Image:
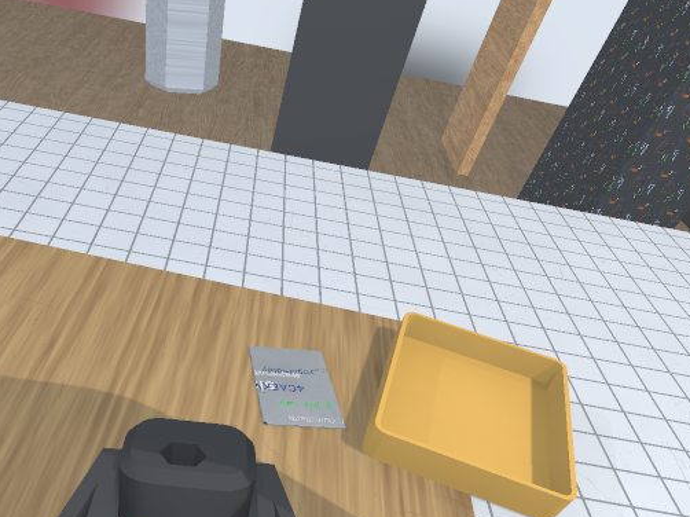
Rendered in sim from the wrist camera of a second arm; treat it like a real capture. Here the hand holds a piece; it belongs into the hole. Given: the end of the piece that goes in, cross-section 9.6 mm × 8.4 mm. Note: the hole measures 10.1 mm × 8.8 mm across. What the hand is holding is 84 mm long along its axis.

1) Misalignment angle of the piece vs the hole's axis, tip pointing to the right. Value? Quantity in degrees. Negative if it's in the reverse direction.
0
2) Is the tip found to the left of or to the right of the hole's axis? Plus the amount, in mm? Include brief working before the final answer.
Tip at (181, 86), hole at (183, 452)
Gap along the axis ≈ 61.3 mm
Pushed straight in, it lands at (159, 467)
Its miss has a component of 23.3 px to the left
Scale that way ≈ 4.92 px/mm
Offset = 23.3 / 4.92 = 4.7 mm
So: 4.7 mm left
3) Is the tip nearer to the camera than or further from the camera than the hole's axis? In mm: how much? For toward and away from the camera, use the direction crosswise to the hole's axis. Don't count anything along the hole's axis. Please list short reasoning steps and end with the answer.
Tip at (181, 86), hole at (183, 452)
Gap along the axis ≈ 61.3 mm
Pushed straight in, it lands at (159, 467)
Its miss has a component of 15.9 px nearer to the camera
Scale that way ≈ 2.72 px/mm
Offset = 15.9 / 2.72 = 5.8 mm
So: 5.8 mm nearer
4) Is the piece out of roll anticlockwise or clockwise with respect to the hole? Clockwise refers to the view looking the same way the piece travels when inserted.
anticlockwise
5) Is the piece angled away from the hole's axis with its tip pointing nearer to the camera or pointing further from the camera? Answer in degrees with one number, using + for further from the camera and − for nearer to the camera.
10
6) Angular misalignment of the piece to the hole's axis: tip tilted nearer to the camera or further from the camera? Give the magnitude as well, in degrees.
10° further
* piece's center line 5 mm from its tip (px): (183, 38)
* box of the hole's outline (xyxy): [160, 440, 206, 465]
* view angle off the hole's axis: 57°
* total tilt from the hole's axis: 10°
